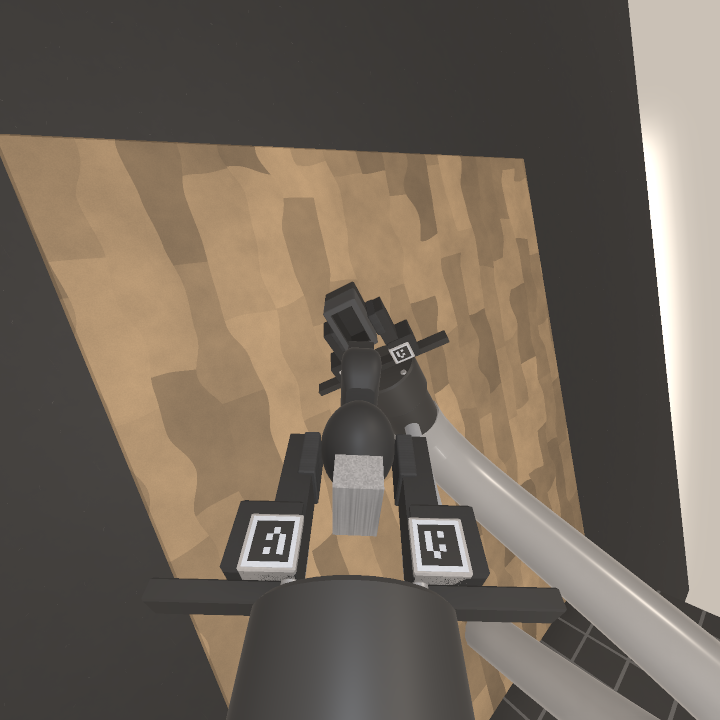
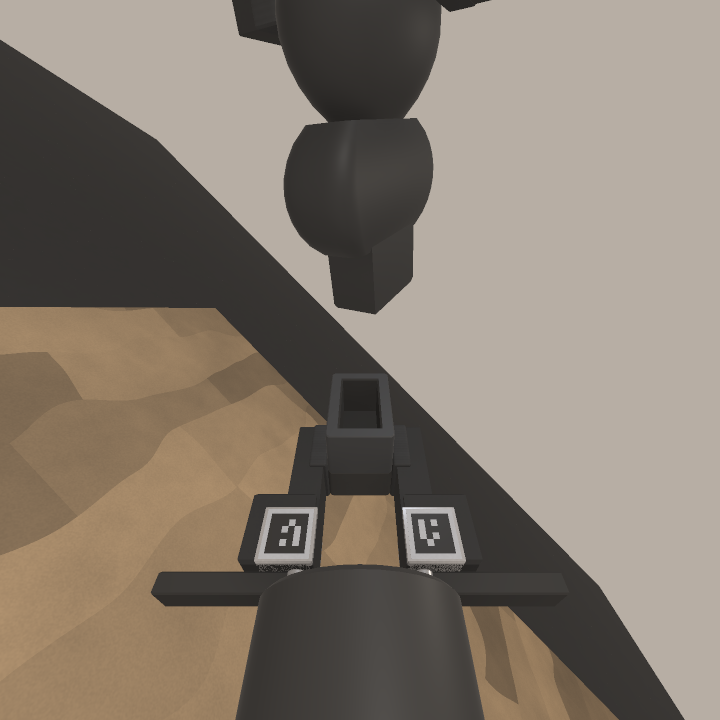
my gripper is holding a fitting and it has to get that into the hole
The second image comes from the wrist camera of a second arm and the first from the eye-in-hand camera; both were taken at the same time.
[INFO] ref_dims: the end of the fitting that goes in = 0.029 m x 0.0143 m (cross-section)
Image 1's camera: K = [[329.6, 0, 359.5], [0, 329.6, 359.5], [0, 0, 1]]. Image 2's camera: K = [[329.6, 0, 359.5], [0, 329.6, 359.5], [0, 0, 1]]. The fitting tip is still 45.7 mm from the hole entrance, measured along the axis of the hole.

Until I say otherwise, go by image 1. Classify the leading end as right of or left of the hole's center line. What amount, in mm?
Right, 5 mm
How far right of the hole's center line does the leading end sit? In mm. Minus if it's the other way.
5
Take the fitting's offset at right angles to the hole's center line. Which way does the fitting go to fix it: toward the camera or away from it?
Away from the camera, 3 mm.
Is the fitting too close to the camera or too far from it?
Too close
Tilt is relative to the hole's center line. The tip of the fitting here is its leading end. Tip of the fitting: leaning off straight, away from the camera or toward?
Toward
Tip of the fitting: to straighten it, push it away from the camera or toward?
Away
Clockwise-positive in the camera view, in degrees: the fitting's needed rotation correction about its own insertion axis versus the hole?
-29°
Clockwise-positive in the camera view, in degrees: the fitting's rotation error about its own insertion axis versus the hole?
29°
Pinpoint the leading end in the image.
(360, 360)
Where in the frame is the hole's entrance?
(351, 328)
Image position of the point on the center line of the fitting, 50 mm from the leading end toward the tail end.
(358, 424)
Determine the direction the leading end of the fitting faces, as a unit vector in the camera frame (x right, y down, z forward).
[0.02, -0.60, 0.80]
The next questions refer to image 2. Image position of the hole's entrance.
(360, 400)
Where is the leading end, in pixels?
(376, 293)
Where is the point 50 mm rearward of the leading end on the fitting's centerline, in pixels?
(366, 104)
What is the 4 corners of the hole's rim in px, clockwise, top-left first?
(342, 379), (377, 379), (380, 426), (339, 426)
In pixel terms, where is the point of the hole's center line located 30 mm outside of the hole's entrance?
(360, 335)
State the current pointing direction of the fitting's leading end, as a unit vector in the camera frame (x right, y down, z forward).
[0.07, 0.82, 0.56]
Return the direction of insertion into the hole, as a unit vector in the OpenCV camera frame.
[0.00, 0.84, 0.54]
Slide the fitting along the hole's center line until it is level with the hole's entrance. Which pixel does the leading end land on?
(373, 400)
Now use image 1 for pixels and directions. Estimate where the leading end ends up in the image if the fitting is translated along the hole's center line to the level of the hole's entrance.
(357, 325)
